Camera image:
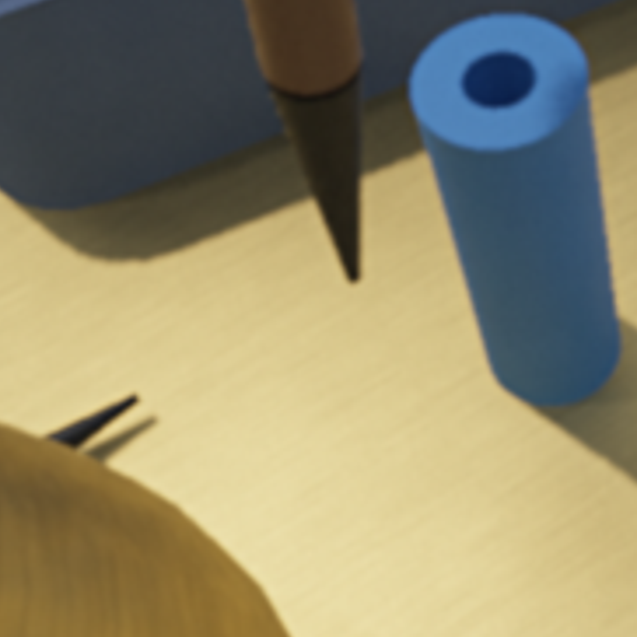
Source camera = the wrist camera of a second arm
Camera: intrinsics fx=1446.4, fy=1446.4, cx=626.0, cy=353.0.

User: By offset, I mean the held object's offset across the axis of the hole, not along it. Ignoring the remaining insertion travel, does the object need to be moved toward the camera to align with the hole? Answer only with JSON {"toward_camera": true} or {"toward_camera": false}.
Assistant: {"toward_camera": false}

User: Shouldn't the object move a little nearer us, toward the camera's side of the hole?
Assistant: No

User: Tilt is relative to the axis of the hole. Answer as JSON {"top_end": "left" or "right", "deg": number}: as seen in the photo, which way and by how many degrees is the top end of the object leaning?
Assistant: {"top_end": "right", "deg": 6.4}

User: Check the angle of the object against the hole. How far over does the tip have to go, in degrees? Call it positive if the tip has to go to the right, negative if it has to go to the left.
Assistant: +6.4°

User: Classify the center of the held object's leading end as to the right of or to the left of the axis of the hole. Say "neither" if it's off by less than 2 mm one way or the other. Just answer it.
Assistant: Left

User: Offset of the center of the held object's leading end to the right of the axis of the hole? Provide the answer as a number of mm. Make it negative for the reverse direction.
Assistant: -21.3

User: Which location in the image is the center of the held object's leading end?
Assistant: (353, 278)

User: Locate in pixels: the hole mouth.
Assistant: (498, 79)

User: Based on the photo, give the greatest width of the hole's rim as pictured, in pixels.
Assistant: 77

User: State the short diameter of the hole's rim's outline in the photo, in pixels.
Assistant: 57

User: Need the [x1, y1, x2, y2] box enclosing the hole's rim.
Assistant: [460, 51, 537, 109]

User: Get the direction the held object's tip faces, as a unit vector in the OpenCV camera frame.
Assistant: [-0.04, 0.54, 0.84]

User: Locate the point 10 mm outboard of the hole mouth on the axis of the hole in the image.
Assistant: (486, 18)

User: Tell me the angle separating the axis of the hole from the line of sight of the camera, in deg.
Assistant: 43.0

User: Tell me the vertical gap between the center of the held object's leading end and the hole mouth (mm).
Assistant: 2.1

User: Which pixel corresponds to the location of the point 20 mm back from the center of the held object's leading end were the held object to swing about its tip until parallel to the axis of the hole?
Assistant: (305, 157)

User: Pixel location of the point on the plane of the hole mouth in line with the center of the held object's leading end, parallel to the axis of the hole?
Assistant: (358, 289)
